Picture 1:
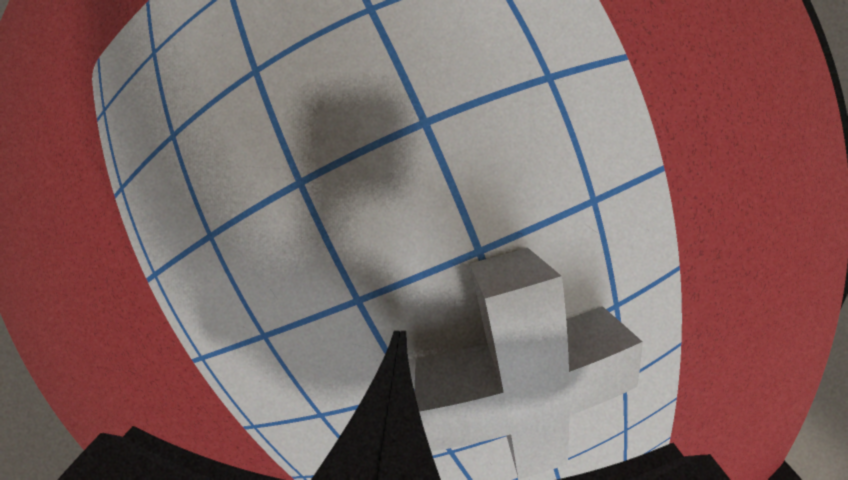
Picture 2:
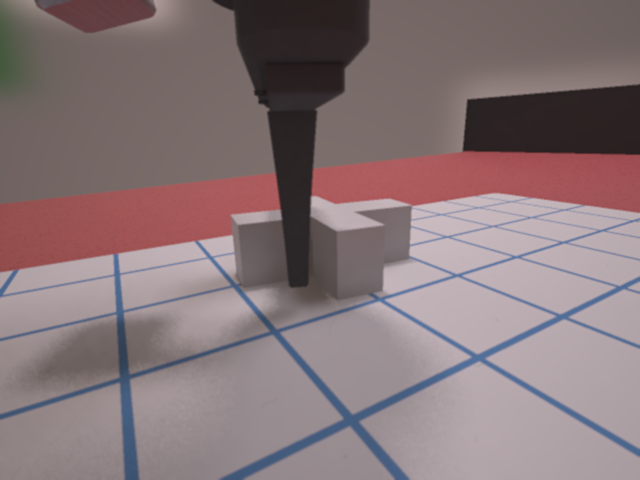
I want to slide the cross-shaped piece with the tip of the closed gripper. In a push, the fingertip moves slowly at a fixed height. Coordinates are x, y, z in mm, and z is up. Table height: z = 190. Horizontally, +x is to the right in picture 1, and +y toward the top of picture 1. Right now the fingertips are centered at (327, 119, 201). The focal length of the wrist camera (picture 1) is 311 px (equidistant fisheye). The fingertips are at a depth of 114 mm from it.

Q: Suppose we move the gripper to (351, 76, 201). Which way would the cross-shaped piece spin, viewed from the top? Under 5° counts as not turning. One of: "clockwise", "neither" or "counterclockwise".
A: counterclockwise

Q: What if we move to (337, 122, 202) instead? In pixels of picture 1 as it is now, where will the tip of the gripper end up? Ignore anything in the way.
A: (425, 332)

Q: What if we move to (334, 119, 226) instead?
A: (416, 380)
